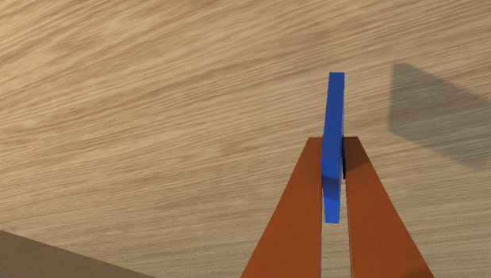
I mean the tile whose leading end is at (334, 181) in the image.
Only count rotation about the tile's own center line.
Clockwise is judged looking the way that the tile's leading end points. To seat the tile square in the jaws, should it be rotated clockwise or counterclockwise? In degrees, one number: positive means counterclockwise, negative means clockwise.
5
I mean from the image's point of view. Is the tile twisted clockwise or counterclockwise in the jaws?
Clockwise
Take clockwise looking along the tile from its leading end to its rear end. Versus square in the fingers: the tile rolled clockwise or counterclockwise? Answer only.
Counterclockwise
